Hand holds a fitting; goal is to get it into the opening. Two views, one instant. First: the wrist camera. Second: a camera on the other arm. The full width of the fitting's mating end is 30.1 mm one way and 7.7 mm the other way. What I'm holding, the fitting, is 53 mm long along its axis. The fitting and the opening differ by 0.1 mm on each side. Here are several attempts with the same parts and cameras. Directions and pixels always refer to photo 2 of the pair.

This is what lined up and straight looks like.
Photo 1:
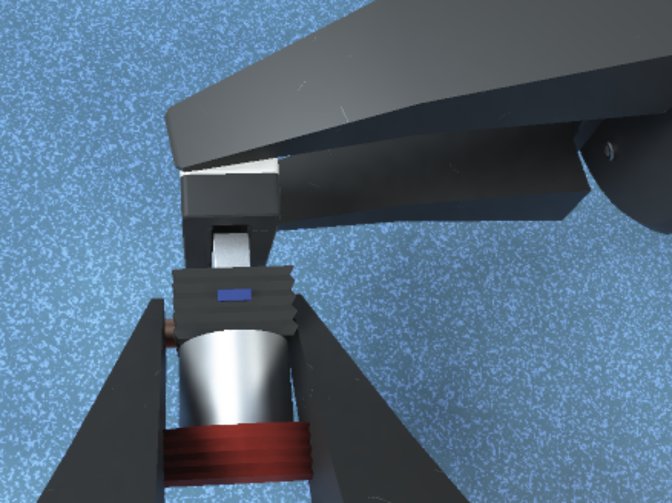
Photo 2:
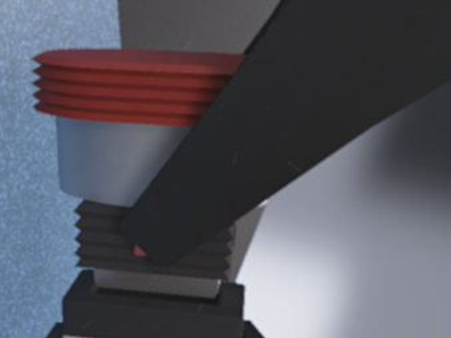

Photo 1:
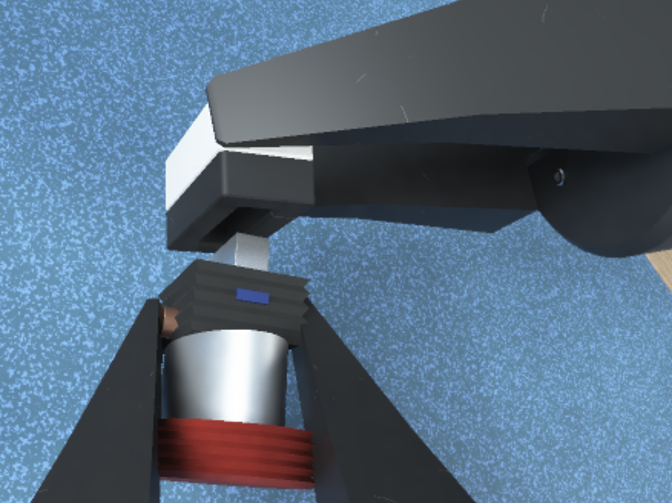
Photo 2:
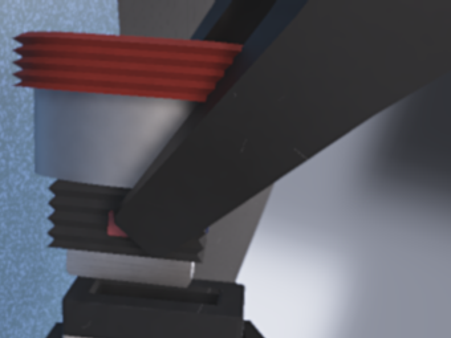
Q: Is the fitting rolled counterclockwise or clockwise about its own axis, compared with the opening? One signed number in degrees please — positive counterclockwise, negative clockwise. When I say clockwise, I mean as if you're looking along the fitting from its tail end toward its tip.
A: 1

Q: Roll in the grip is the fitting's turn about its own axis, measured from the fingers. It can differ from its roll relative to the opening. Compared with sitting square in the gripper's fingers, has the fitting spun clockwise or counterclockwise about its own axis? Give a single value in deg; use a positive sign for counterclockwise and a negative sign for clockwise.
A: -16

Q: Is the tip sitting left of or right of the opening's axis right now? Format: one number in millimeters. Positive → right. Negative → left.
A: -6.8

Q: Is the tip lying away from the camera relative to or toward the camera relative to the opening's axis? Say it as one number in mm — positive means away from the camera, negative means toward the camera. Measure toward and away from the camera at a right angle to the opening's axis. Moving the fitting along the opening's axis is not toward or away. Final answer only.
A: -0.8
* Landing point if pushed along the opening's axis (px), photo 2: (129, 291)
